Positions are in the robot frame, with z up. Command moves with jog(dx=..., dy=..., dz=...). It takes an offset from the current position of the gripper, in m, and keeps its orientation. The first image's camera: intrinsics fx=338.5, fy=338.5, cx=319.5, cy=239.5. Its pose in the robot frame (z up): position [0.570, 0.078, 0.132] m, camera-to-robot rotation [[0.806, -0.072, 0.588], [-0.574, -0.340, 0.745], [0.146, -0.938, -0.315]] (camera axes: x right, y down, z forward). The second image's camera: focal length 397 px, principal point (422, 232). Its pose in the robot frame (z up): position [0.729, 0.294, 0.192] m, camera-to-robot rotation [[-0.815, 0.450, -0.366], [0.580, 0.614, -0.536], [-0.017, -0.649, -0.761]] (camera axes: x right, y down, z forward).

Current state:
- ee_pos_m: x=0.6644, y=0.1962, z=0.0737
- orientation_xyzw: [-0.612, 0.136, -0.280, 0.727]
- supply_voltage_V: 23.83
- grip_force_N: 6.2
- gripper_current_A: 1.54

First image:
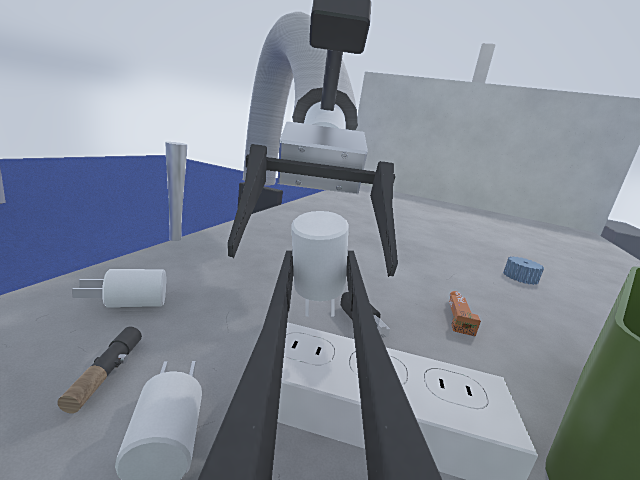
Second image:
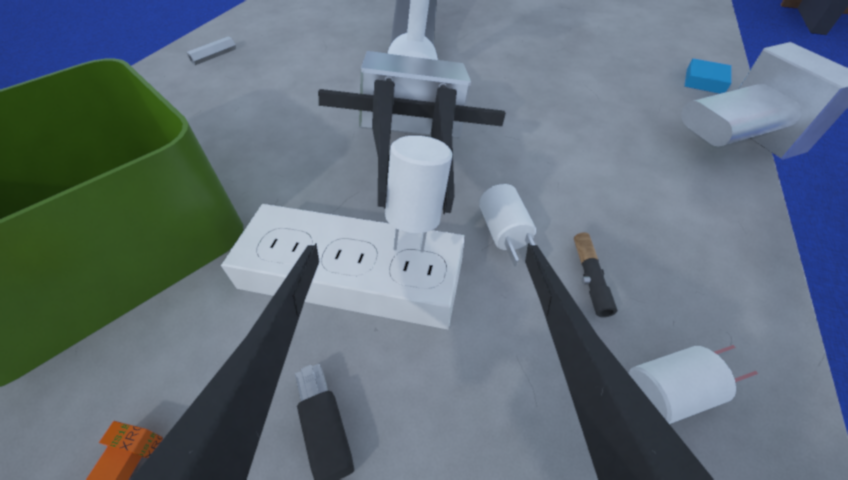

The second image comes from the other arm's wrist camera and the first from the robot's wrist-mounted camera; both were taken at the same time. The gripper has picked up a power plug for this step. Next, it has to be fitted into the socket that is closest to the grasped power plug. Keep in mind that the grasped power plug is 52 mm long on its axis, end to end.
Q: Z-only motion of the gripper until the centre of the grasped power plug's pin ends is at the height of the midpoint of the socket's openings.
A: jog(dx=0.0000, dy=0.0000, dz=-0.0201)
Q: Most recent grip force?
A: 6.2 N
